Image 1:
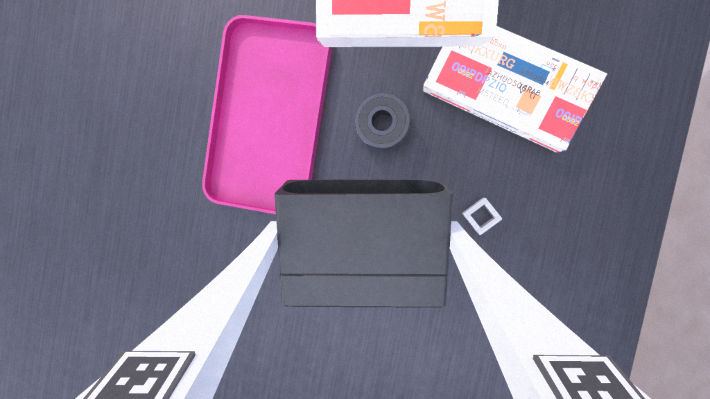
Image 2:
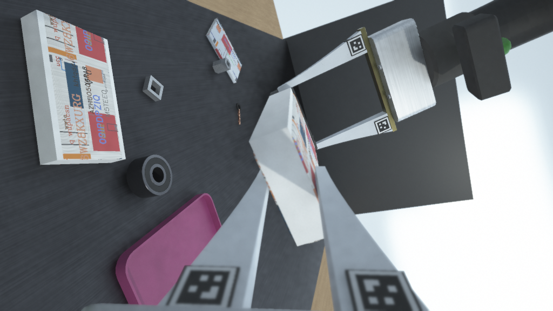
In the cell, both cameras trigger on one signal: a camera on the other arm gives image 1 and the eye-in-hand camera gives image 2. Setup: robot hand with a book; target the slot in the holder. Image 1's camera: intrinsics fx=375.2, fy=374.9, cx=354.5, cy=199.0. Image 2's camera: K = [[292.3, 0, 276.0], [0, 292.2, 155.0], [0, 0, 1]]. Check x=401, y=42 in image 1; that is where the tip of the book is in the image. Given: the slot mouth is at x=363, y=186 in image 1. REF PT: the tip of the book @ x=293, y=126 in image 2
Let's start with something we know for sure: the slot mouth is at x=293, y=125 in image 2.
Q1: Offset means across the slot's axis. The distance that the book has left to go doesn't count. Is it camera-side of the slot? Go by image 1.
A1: Yes.
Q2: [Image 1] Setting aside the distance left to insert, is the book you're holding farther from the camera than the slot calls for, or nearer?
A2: Nearer
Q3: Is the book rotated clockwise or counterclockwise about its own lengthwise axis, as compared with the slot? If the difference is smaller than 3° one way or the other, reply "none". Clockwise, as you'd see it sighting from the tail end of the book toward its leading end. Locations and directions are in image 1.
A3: none
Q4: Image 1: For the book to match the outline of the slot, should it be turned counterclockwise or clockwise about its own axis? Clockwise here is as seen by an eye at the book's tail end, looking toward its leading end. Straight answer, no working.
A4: counterclockwise
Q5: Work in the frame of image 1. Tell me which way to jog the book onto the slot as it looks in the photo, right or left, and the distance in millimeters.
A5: Left, 15 millimeters
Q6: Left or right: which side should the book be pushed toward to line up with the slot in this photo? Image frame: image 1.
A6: left
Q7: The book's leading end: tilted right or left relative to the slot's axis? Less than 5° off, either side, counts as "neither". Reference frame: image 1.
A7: neither
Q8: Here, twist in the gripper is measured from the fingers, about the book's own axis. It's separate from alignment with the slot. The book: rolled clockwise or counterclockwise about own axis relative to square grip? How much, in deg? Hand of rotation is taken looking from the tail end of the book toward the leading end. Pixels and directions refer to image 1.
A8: counterclockwise, 21°
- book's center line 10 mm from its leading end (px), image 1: x=402, y=13
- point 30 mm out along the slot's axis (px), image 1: x=363, y=115
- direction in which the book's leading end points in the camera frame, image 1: [-0.01, 0.98, 0.22]
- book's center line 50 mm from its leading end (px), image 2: x=293, y=145
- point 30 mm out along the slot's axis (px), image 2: x=294, y=133
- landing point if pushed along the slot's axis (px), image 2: x=291, y=111
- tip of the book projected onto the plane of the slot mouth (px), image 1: x=398, y=188
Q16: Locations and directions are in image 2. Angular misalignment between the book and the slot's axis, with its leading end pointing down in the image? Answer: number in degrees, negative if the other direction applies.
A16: 0
